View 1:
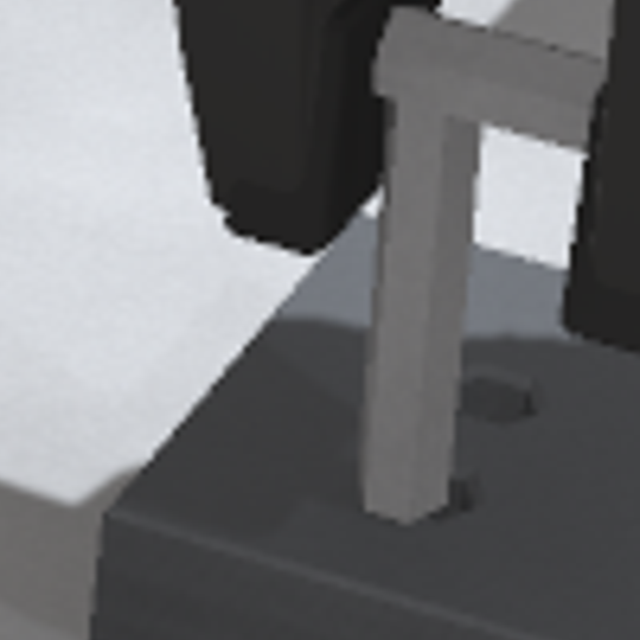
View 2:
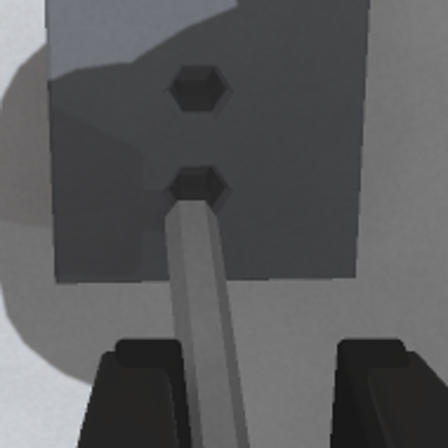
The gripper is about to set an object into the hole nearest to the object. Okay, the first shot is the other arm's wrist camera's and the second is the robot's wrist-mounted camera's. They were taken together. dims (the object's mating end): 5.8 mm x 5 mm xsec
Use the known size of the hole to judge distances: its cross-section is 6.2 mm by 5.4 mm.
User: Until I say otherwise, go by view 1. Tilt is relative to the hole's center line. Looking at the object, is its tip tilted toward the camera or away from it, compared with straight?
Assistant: away

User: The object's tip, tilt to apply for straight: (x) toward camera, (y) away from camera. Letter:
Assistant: x

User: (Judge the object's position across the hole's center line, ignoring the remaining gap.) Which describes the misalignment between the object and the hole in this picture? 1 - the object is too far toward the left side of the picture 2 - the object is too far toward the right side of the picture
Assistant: 1

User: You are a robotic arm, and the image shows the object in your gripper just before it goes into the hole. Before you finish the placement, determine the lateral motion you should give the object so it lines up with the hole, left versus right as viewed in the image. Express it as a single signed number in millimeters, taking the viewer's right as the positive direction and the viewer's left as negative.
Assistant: +1.5 mm

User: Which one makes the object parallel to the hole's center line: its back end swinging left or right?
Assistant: right

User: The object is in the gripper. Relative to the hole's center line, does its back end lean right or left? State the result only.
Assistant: left

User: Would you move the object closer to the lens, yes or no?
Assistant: No

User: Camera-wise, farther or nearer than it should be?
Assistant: Nearer
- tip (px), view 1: (401, 495)
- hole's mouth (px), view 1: (427, 486)
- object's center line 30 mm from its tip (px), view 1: (438, 79)
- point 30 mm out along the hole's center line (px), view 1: (492, 37)
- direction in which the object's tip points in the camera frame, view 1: [-0.09, 0.88, 0.47]
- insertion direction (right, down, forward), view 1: [-0.13, 0.93, 0.33]
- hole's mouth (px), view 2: (197, 192)
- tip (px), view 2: (190, 215)
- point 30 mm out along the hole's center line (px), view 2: (233, 427)
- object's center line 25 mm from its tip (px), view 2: (216, 439)
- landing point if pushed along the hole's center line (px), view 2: (190, 212)
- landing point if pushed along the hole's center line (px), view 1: (400, 502)

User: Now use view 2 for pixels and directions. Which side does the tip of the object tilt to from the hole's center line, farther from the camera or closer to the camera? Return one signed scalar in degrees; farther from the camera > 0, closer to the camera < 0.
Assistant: -9

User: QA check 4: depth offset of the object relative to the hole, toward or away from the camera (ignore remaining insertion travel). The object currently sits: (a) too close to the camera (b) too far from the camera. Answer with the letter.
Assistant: b

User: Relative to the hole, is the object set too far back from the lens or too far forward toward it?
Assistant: Too far back from the lens, 2.4 mm.
